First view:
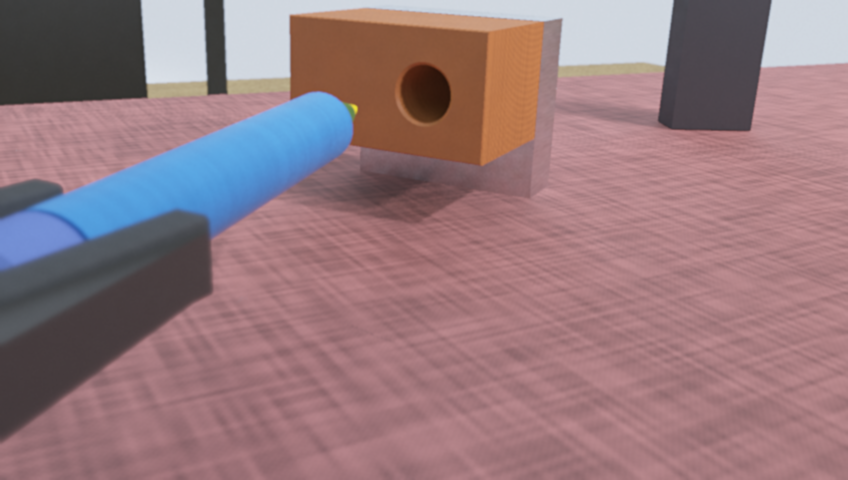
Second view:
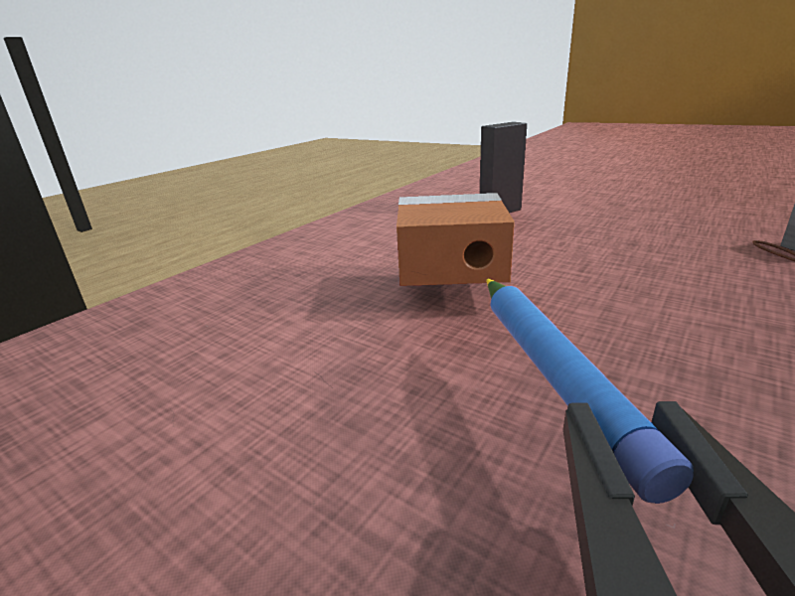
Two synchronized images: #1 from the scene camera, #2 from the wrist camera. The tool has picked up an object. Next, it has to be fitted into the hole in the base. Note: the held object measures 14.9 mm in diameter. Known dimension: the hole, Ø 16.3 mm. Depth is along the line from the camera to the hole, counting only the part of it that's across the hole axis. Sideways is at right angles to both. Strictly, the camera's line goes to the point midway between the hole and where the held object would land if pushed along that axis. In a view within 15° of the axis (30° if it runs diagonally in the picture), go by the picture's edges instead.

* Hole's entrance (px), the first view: (423,94)
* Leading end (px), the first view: (354,108)
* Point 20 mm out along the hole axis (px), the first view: (388,104)
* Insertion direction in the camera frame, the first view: [0.45, -0.27, 0.85]
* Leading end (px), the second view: (487,280)
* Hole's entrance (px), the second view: (478,255)
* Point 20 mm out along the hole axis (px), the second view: (483,269)
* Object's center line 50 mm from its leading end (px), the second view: (533,332)
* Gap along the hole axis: 36.6 mm
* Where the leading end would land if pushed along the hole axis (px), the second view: (478,252)
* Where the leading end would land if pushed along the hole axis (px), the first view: (423,89)
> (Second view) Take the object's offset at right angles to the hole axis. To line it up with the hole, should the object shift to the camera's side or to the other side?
the other side
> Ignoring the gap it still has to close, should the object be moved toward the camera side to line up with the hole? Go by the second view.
No
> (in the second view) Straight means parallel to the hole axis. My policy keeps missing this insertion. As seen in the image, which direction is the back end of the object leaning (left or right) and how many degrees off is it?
Right, 12 degrees
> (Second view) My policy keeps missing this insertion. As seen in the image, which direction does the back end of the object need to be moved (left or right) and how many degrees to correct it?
Left, 12 degrees
